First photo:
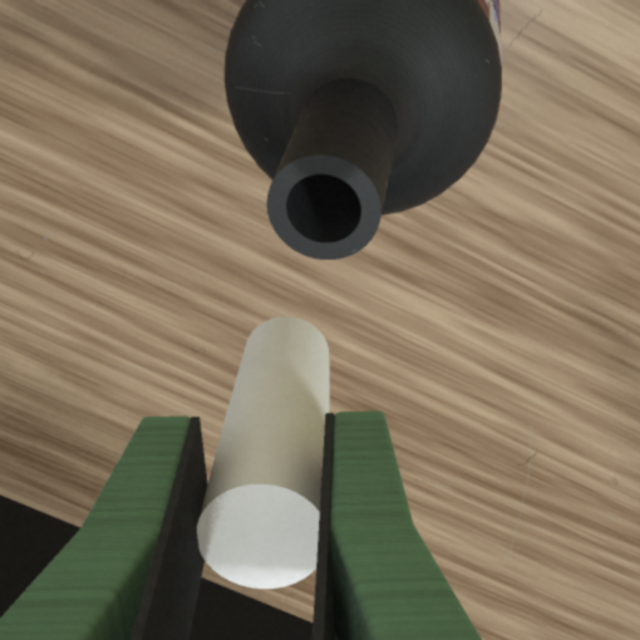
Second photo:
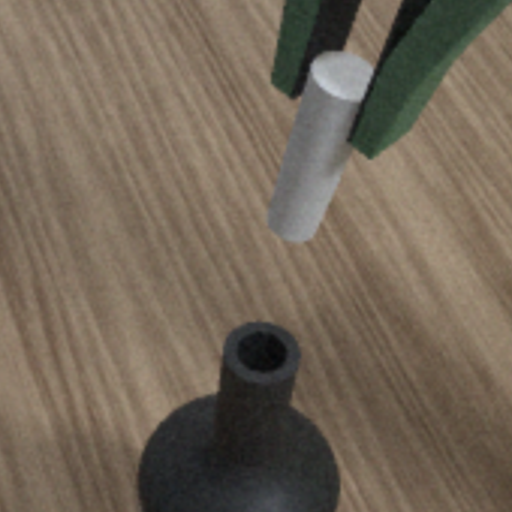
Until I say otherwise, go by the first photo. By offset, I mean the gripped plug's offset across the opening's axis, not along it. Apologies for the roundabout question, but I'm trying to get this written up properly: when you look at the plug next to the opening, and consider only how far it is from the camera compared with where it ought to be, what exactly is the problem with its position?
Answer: It's too close to the camera
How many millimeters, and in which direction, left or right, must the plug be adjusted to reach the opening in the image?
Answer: 1.0 mm, left
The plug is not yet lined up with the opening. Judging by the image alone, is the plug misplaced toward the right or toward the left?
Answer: Toward the right
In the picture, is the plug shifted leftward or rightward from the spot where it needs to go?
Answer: It's shifted rightward.
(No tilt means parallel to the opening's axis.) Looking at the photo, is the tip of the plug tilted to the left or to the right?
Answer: To the left.
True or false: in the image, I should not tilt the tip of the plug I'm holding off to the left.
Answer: True
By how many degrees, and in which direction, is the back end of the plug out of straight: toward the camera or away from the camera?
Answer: 6°, toward the camera
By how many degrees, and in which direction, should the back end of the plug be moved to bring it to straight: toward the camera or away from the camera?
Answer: 6°, away from the camera
